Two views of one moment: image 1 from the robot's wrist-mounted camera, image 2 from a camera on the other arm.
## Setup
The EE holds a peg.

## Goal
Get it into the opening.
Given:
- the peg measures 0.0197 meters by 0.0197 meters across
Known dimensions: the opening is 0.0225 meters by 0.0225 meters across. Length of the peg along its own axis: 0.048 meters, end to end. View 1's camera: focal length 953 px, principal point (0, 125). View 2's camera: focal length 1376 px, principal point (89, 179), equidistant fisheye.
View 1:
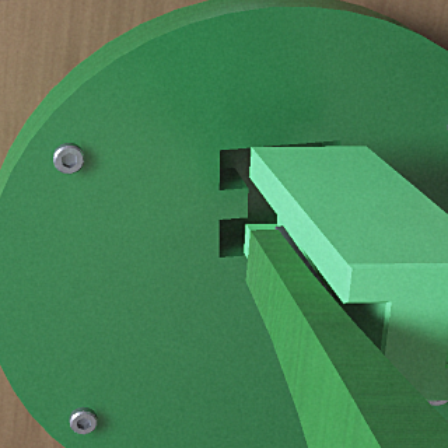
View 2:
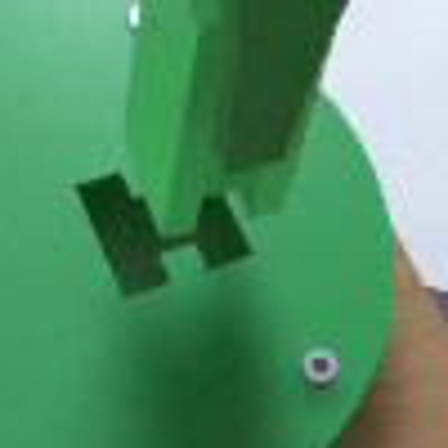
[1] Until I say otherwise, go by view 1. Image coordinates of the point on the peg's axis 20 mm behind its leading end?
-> (343, 246)

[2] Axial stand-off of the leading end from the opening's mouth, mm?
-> 11 mm

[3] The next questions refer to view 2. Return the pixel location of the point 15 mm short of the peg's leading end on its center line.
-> (213, 115)

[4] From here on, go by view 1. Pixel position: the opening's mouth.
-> (278, 200)

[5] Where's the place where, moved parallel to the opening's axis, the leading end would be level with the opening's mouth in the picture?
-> (283, 173)

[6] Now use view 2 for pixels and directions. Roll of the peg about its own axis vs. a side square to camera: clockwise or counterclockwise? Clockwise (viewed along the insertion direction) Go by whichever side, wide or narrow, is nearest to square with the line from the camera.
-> Counterclockwise

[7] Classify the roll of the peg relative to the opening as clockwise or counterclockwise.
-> Clockwise

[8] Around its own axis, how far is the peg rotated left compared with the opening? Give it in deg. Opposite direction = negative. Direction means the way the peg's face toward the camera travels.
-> 4.0

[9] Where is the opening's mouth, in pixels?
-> (163, 219)

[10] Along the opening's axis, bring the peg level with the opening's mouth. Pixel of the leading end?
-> (195, 213)

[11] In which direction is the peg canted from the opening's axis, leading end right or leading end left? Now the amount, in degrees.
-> Left, 3.0 deg

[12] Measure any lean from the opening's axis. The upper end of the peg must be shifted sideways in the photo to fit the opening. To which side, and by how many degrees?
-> Left, 3.0°

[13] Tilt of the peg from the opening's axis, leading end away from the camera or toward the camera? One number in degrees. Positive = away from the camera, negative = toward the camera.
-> -2.8

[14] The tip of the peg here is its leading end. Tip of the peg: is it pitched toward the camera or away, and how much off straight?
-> Toward, 2.8°

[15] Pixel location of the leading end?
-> (200, 174)

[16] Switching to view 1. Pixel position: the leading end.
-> (303, 199)

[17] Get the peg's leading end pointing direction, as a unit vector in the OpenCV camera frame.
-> [0.00, -0.29, 0.96]

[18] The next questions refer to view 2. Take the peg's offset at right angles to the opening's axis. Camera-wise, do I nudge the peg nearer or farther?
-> nearer

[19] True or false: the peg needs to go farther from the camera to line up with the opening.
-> False

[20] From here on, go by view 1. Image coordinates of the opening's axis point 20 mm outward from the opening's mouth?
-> (314, 250)

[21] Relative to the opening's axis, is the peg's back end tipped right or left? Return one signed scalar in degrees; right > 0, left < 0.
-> -1.4

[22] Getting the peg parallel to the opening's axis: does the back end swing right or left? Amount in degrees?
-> Right, 1.4 deg
